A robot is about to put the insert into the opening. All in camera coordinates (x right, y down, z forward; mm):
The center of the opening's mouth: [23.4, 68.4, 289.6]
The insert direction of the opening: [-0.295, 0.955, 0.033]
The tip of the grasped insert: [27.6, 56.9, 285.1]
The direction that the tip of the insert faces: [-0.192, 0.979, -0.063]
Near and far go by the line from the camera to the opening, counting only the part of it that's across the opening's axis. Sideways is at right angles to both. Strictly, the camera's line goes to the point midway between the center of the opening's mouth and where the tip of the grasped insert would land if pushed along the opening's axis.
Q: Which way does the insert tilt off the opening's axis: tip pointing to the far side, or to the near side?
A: Near side

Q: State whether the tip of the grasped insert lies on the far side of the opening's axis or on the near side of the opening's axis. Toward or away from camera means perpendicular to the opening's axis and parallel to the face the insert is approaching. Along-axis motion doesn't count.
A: Near side

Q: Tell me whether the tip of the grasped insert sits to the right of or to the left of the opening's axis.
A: Right

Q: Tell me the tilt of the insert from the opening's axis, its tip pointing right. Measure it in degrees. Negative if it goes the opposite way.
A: +6.8
